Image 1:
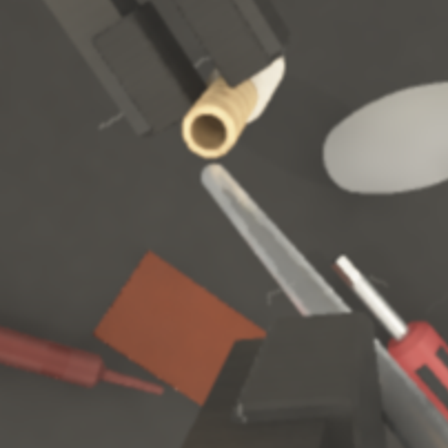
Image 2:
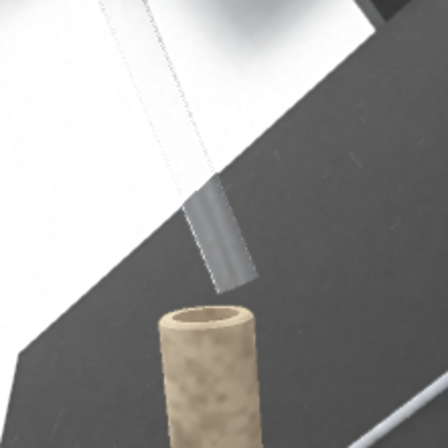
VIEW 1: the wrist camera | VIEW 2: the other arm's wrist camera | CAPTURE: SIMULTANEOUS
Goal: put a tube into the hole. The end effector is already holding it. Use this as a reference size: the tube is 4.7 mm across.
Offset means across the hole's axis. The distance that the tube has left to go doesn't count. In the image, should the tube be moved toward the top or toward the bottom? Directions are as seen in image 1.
Top
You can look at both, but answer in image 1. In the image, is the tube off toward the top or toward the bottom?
Bottom
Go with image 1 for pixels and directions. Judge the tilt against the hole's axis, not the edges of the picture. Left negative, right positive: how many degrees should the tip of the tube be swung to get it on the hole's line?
19°
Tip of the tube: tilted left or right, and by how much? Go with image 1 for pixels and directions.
Left by 19°
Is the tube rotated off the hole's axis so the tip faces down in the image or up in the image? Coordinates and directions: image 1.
down
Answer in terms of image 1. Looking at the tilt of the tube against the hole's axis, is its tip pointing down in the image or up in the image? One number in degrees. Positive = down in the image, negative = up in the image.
4
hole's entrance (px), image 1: (208, 132)
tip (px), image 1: (214, 177)
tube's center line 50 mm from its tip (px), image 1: (267, 241)
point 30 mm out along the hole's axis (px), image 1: (175, 178)
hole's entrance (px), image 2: (205, 314)
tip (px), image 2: (238, 284)
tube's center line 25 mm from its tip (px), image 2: (144, 56)
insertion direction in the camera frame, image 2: [0.07, 0.93, 0.36]
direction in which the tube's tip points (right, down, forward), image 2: [0.39, 0.89, 0.24]
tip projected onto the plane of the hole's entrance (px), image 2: (239, 299)
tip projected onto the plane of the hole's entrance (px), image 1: (215, 174)
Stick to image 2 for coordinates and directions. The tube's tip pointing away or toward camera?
toward
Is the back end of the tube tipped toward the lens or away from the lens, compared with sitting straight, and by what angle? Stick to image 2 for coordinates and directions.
Away from the lens, 6°
